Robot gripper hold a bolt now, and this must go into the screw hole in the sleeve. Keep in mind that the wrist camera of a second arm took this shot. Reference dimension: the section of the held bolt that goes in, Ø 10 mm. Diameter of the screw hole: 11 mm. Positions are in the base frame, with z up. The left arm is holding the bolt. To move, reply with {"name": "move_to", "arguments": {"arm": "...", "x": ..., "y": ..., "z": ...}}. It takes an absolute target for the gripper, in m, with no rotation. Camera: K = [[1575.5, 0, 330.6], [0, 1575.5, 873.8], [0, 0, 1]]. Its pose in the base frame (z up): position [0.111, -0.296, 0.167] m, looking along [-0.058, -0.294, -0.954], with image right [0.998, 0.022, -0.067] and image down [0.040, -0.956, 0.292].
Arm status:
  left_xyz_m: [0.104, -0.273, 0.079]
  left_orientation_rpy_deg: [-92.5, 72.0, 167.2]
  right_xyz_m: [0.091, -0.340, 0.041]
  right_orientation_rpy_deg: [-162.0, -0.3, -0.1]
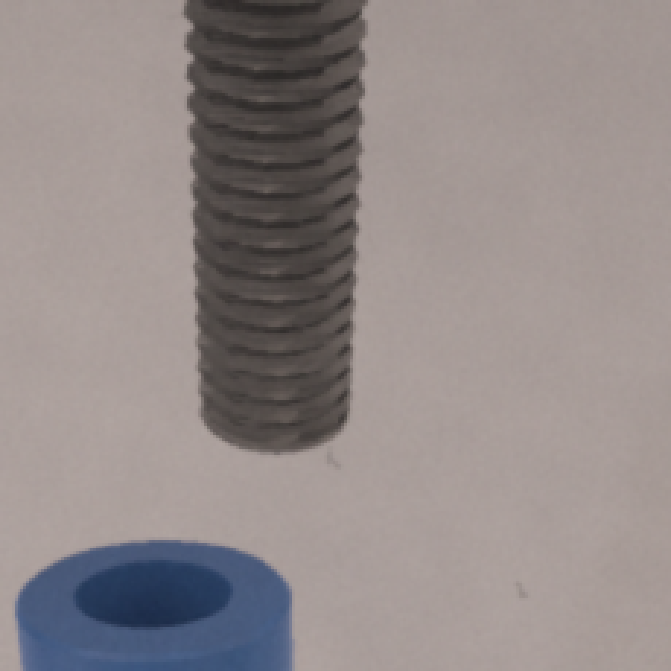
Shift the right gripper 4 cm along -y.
{"name": "move_to", "arguments": {"arm": "right", "x": 0.091, "y": -0.380, "z": 0.041}}
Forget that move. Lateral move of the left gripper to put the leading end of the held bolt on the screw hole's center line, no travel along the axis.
{"name": "move_to", "arguments": {"arm": "left", "x": 0.095, "y": -0.273, "z": 0.080}}
